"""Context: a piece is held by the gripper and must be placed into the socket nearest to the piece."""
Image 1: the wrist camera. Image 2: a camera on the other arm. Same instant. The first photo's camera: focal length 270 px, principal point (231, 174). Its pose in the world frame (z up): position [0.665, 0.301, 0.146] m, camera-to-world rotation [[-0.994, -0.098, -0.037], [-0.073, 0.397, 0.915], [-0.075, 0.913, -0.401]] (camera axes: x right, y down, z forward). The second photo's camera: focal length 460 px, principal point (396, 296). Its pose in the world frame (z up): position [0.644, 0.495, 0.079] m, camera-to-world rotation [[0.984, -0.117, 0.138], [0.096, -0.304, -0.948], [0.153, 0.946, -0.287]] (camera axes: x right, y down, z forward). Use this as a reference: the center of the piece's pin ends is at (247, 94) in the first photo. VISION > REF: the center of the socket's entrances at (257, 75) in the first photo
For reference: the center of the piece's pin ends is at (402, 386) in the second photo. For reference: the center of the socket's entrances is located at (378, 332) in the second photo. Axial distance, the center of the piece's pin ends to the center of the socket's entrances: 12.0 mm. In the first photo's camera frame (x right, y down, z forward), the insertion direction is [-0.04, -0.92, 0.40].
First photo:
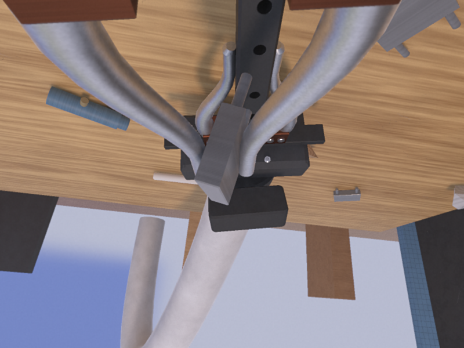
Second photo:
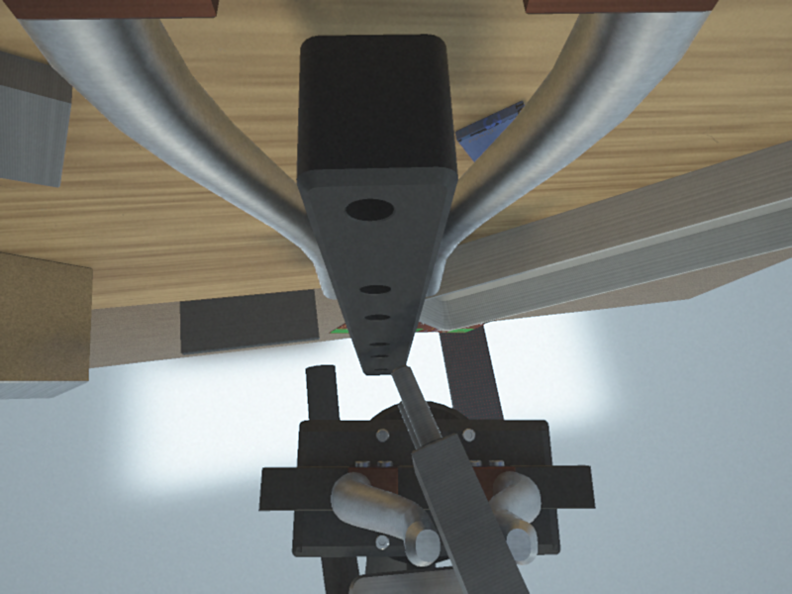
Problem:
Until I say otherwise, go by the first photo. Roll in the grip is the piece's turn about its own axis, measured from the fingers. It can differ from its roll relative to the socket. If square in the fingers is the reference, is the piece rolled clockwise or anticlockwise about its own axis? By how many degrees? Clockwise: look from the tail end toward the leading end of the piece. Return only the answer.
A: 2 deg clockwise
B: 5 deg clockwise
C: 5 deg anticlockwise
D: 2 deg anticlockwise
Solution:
C
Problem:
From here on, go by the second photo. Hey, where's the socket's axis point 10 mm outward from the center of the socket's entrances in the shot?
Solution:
(379, 377)
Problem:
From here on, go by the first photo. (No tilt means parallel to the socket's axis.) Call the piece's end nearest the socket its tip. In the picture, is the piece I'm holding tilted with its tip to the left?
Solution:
No
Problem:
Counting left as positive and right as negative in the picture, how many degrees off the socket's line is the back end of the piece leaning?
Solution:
21°
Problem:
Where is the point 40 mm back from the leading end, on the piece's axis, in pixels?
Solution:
(218, 182)
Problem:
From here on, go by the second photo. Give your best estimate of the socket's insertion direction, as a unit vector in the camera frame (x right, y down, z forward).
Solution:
[-0.04, -0.95, 0.29]
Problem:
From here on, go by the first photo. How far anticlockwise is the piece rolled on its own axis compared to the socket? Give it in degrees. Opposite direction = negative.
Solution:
2
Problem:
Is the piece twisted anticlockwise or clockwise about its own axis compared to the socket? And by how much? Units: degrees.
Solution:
Anticlockwise, 2 deg
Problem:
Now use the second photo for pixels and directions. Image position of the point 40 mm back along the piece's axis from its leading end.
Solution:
(484, 580)
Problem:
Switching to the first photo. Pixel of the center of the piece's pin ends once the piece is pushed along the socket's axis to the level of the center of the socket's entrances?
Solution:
(245, 73)
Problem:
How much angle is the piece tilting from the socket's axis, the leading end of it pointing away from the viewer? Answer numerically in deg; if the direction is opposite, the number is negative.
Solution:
-7
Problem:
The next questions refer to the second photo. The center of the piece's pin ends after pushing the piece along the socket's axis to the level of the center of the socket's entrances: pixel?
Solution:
(400, 333)
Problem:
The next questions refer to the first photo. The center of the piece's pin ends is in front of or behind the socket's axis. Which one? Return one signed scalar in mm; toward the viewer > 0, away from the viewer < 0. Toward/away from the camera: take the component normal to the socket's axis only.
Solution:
2
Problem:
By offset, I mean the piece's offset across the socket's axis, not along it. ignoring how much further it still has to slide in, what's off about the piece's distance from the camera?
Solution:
it's too close
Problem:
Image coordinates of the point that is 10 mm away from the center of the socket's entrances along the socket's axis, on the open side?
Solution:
(258, 93)
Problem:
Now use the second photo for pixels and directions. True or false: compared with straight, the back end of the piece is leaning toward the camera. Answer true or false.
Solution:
true
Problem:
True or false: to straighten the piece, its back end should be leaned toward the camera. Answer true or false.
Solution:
false
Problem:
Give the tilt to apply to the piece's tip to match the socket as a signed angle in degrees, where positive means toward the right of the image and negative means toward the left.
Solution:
+20°
